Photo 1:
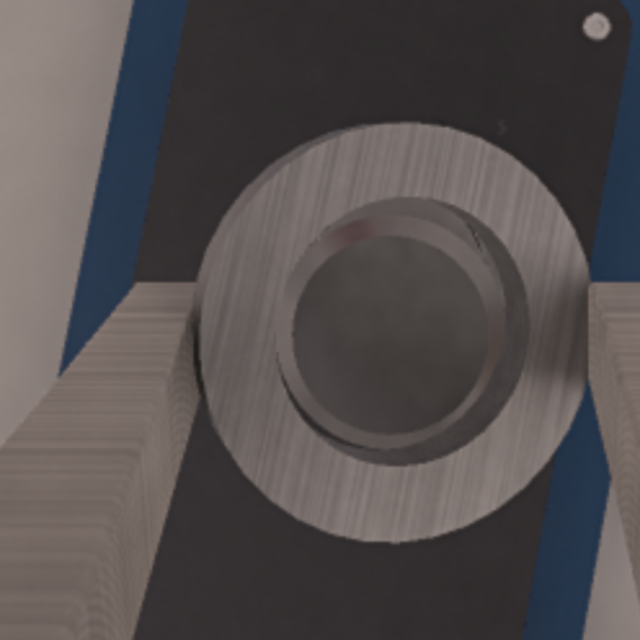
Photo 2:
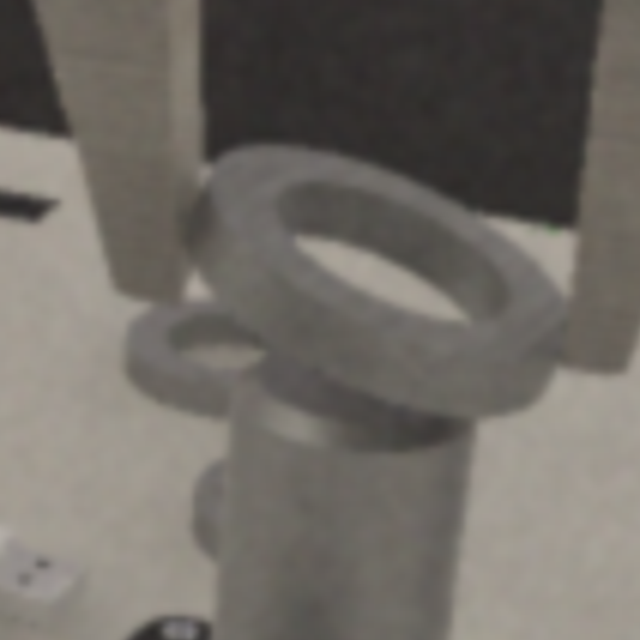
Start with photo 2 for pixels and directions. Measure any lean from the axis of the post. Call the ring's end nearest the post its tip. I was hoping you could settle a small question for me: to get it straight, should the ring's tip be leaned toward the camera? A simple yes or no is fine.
Yes

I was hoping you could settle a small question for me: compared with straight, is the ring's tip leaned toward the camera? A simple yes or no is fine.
No

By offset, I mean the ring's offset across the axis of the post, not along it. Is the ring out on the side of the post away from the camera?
Yes

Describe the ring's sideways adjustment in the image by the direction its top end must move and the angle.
Left, 17°

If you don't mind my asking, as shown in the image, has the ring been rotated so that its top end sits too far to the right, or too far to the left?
Its top end sits 17° too far to the right.
